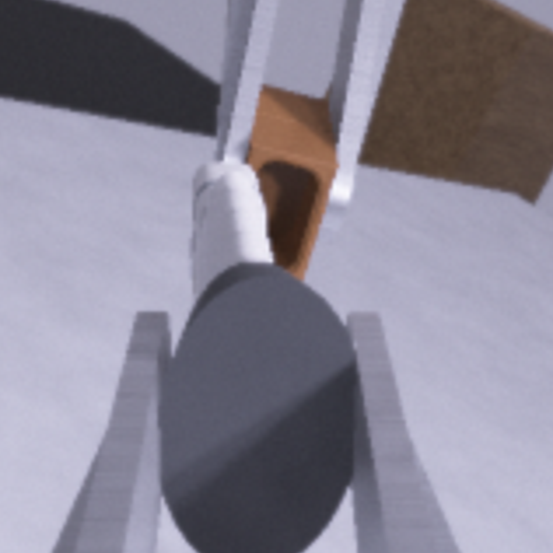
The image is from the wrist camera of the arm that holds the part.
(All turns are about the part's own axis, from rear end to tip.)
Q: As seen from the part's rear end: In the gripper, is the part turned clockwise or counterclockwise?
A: clockwise

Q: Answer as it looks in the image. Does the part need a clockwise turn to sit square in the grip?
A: no

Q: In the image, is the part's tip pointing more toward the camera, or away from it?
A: away

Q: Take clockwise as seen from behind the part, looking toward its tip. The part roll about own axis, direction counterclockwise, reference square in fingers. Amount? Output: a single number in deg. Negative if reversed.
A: -4

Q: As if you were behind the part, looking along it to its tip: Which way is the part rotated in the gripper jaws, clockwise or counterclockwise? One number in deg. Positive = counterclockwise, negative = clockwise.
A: -4
